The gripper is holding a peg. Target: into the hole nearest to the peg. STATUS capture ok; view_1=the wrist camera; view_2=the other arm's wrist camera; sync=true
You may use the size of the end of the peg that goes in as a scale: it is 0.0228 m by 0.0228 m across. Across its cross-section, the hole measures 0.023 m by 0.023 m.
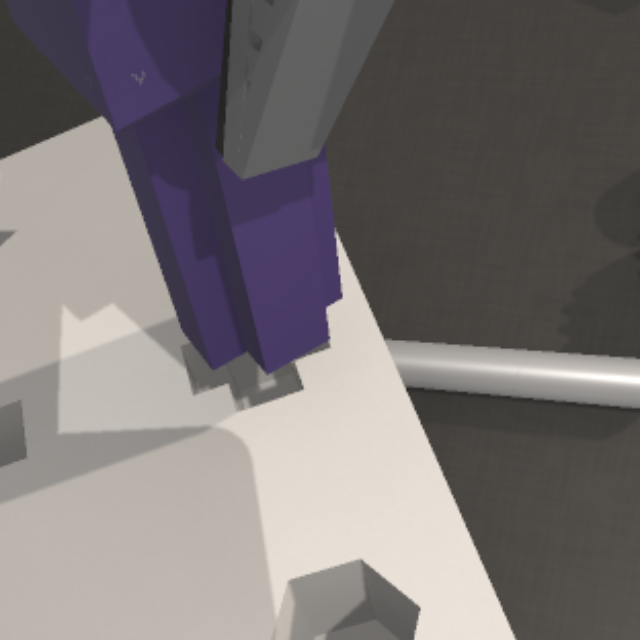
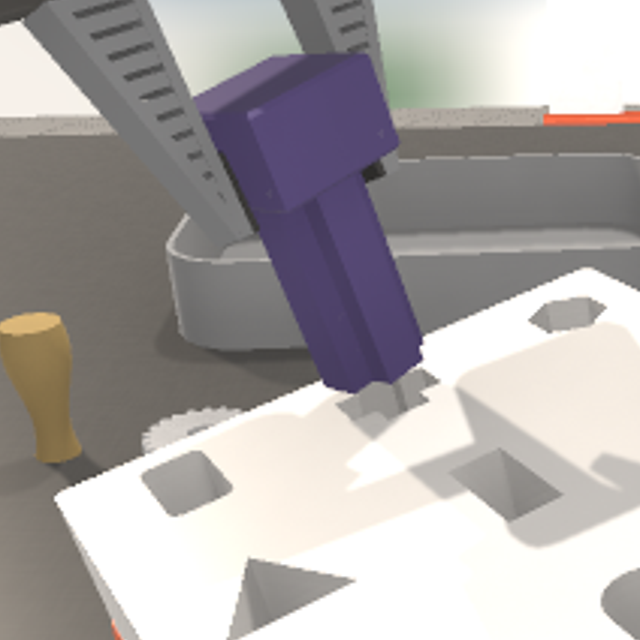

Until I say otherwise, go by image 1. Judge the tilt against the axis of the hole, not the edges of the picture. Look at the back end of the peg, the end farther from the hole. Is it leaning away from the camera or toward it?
Away

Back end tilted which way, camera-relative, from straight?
Away from the camera.

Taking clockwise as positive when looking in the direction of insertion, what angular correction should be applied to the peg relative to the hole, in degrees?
17°

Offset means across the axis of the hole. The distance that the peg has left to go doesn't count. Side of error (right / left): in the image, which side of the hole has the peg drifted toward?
Right

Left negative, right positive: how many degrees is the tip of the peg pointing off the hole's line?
-3°

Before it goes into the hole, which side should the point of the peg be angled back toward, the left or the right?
It should be angled back toward the right.

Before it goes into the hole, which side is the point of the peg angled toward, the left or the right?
It's angled toward the left.
